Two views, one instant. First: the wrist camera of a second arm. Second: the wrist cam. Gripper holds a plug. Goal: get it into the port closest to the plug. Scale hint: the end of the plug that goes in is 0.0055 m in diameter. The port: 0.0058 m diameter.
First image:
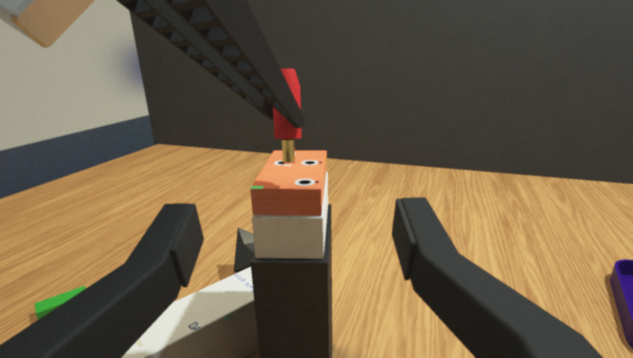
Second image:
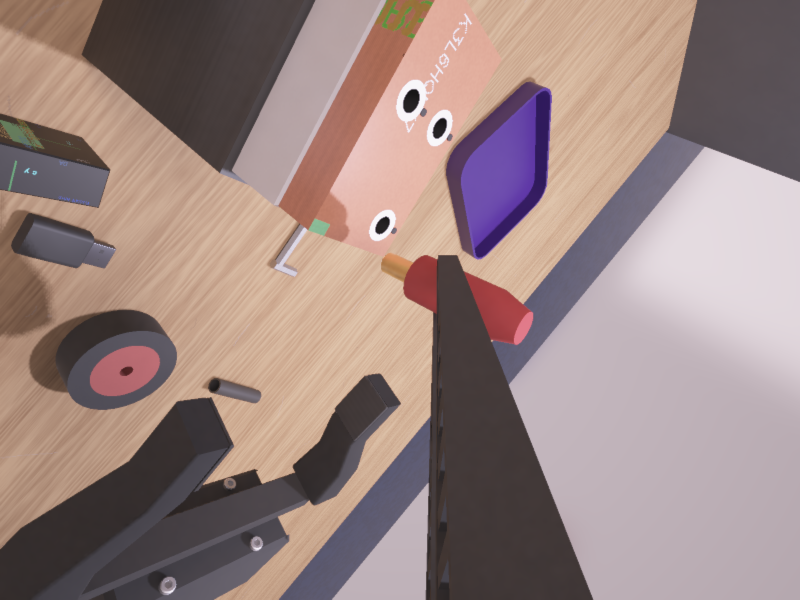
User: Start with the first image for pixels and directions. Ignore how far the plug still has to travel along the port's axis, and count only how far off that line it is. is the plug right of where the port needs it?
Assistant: no

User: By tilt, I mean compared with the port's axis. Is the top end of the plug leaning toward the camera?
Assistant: No

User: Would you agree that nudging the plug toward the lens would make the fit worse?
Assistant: Yes

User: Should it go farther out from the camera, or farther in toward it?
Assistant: Farther out from the camera, 5.5 mm.
